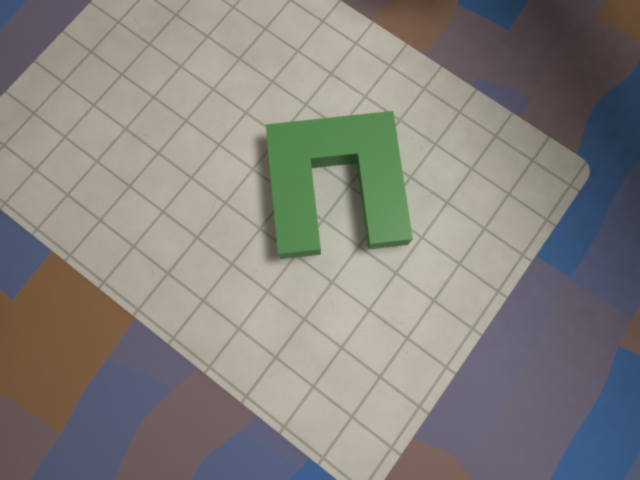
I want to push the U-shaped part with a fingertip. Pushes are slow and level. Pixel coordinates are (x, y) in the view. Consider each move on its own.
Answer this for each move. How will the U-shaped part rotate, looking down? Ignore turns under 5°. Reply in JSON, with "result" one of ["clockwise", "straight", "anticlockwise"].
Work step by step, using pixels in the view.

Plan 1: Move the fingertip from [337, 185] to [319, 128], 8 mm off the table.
Center of mass: [336, 178]
Looking along the push, its line passes 1 mm left of the center of mass.
That leaves almost no lever to turn it.
Answer: {"result": "straight"}

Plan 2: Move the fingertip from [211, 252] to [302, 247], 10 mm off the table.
Center of mass: [336, 178]
Looking along the push, its line passes 48 mm right of the center of mass.
Pushing on the right turns it counterclockwise.
Answer: {"result": "anticlockwise"}

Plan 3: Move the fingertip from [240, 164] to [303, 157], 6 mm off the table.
Center of mass: [336, 178]
Looking along the push, its line passes 20 mm left of the center of mass.
Pushing on the left turns it clockwise.
Answer: {"result": "clockwise"}

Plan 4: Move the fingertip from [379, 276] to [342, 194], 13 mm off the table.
Center of mass: [336, 178]
Looking along the push, its line passes 1 mm left of the center of mass.
That leaves almost no lever to turn it.
Answer: {"result": "straight"}
